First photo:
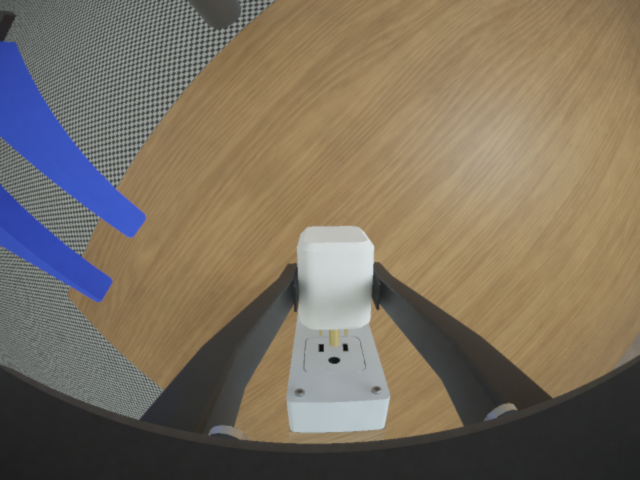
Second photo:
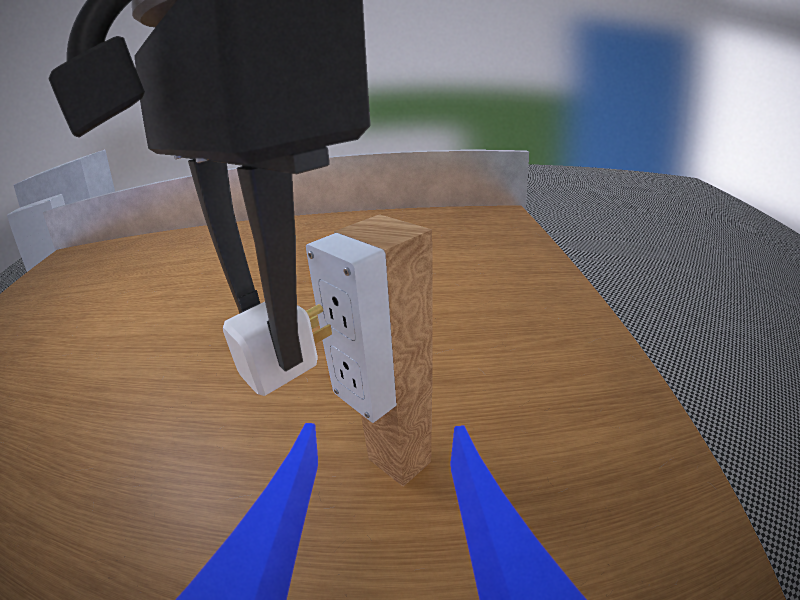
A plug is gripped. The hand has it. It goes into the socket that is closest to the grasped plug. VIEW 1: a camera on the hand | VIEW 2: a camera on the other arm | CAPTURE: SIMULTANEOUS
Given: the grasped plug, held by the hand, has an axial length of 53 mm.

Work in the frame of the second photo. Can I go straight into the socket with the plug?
Yes. It's lined up and straight, so slide it straight in.
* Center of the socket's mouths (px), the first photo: [333, 353]
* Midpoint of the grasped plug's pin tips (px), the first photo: [333, 338]
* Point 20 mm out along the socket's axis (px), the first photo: [334, 319]
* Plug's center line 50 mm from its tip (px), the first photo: [334, 239]
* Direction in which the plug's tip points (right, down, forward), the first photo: [0.01, 0.97, 0.24]
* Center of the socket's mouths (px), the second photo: [336, 310]
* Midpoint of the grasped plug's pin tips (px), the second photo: [322, 316]
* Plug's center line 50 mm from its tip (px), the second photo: [244, 359]
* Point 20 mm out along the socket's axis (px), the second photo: [307, 325]
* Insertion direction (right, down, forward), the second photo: [0.70, -0.40, 0.59]
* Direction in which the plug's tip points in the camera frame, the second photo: [0.70, -0.40, 0.59]
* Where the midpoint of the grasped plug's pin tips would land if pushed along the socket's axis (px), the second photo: [336, 309]
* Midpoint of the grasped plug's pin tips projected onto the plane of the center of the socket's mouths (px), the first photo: [333, 353]
